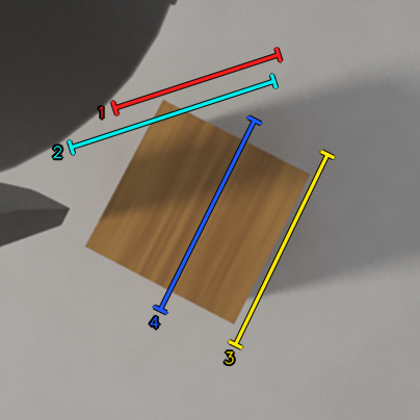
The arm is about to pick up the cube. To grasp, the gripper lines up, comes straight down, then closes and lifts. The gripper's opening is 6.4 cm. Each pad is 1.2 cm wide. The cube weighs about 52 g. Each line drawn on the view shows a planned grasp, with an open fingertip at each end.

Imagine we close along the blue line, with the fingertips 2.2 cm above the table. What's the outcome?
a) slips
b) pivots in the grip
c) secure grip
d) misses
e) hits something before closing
c
